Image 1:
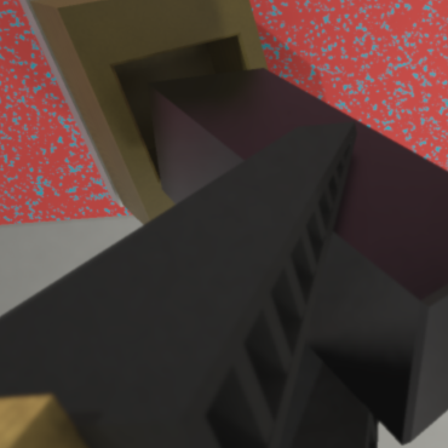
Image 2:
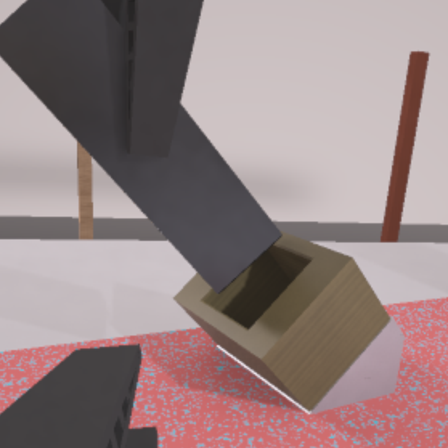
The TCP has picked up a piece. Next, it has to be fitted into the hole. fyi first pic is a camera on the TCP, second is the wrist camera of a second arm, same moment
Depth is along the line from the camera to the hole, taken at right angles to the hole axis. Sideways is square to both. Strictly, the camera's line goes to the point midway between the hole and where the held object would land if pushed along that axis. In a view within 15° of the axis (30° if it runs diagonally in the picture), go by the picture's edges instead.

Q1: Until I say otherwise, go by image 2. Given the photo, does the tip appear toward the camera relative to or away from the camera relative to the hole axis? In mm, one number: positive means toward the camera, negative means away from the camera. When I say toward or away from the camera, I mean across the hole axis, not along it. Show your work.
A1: Image 2: tip at [237, 255], hole at [254, 280]
Image 1: tip at [212, 125], hole at [200, 106]
Let g be the gap along the axis, d the offset away from image 2's camera, and s the offset to the right in image 2
s ≈ 1.4 mm
In image 2 it looks 13.8 mm out along the axis: 0.82 g + 0.57 d = 13.8
In image 1 it looks 4.5 mm across the axis (down is positive): 0.87 d + 0.5 s = 4.5
Solving: g = 13.8 mm, d = 4.4 mm
Answer: -4.4
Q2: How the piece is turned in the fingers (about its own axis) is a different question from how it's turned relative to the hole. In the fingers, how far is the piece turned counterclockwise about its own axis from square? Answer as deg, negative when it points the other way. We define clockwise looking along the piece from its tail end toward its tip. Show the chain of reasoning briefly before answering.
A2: Across its tip, its midline runs from [209, 281] to [266, 229]
Square in the fingers, that would run from [211, 282] to [263, 228]
So it's rolled about 9° clockwise
Answer: -9
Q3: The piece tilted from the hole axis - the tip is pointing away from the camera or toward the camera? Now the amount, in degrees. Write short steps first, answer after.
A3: If it were straight, the piece would be seen about 58° from end-on
It's seen about 67° from end-on
Its tail end leans 67 - 58 = 9° away from the camera, so its tip points toward the camera
Answer: toward, 9°
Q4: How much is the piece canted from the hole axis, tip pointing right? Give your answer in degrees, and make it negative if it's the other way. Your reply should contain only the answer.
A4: +1
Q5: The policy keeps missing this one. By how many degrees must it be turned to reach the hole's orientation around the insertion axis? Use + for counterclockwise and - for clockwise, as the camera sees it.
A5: 9°
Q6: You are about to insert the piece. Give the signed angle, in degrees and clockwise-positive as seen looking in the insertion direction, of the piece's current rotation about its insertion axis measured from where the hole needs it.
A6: +9°
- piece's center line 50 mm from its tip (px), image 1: [288, 184]
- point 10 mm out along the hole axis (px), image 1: [211, 111]
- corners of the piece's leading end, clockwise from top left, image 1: [150, 84], [258, 70], [262, 158], [163, 184]
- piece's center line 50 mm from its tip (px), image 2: [166, 171]
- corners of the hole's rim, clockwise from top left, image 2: [259, 238], [311, 259], [247, 328], [202, 299]
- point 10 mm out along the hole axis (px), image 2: [242, 266]
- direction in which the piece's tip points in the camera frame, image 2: [0.59, 0.64, 0.50]
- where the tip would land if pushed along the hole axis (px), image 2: [253, 274]
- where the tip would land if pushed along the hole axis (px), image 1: [196, 118]
